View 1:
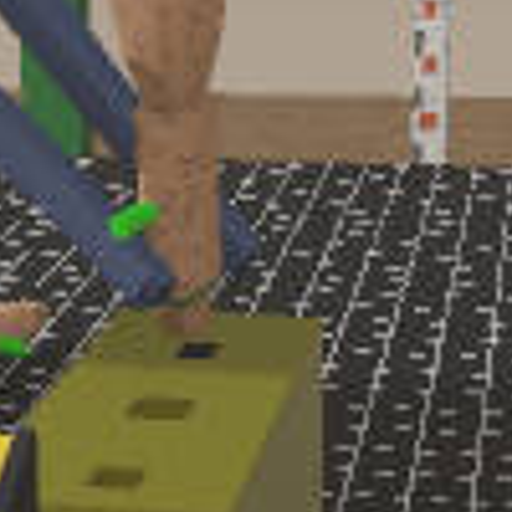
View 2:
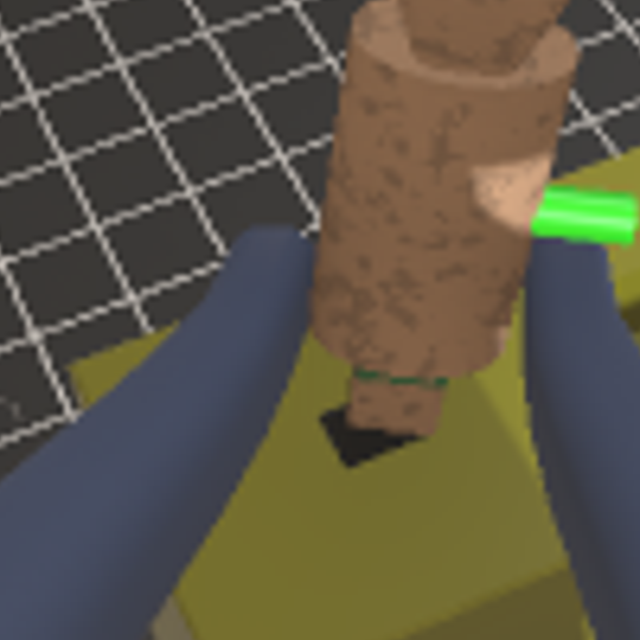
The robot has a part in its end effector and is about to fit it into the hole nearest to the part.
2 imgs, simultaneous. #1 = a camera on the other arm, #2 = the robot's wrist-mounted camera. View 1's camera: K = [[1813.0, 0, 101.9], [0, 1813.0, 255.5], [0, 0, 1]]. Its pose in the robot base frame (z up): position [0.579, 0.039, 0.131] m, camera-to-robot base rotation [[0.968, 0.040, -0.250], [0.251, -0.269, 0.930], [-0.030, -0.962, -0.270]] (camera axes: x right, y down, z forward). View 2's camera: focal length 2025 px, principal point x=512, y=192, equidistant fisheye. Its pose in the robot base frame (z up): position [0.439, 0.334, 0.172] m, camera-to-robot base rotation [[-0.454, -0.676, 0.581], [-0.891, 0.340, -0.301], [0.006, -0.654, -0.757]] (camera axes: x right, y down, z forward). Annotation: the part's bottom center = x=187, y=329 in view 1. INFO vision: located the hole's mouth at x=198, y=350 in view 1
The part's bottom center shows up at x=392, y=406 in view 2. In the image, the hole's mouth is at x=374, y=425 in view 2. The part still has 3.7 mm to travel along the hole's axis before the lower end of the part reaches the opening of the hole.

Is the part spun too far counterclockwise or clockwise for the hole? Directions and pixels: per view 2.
Clockwise
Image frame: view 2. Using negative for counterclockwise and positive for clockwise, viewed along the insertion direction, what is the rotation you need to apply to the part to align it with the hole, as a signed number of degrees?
-27°
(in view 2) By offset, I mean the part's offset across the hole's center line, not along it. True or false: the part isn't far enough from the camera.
True
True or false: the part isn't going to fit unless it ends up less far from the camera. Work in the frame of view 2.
False
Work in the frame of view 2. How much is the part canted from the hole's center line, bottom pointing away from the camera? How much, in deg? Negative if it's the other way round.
-4
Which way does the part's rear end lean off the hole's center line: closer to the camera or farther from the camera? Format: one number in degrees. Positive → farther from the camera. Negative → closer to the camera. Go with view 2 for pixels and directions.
4
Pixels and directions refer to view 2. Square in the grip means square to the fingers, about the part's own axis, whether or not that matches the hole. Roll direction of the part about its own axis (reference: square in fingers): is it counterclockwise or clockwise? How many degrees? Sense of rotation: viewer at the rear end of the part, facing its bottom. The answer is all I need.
counterclockwise, 1°
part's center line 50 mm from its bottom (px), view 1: x=169, y=22
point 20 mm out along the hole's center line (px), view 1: x=196, y=226
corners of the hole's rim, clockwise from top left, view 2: x=319, y=416, x=400, y=384, x=429, y=433, x=347, y=467
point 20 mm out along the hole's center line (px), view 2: x=360, y=266
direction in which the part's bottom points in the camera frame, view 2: [-0.17, 0.71, 0.69]
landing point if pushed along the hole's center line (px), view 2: x=394, y=433
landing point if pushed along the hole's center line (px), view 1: x=187, y=352
